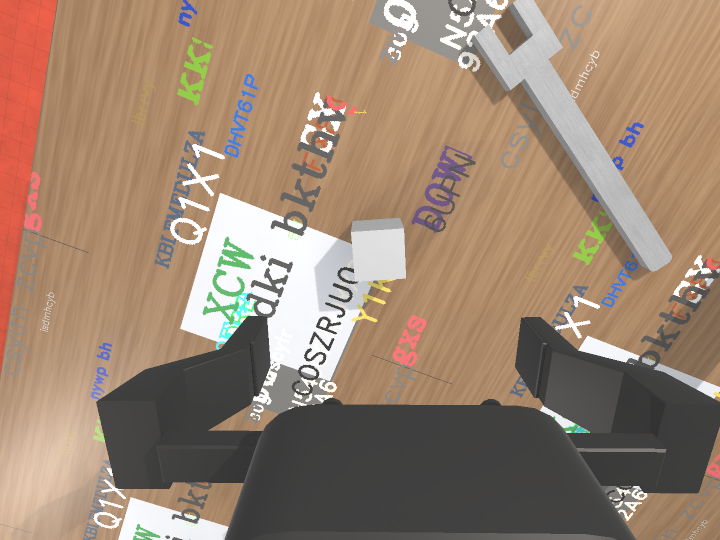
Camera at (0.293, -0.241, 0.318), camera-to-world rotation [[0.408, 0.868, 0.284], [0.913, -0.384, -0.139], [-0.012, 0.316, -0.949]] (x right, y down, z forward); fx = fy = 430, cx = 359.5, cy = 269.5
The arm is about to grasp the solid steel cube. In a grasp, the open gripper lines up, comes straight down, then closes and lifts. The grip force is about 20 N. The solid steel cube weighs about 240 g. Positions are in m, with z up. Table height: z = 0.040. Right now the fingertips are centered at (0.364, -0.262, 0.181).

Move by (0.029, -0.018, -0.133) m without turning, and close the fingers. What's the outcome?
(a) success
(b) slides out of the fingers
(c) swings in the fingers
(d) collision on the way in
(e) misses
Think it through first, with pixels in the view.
Open fingertips: (307, 293) and (438, 293)
Their height above the table: 0.008 m
Way in: clear.
Between the pads: nothing. They close 0.007 m to the side of it.
Answer: e
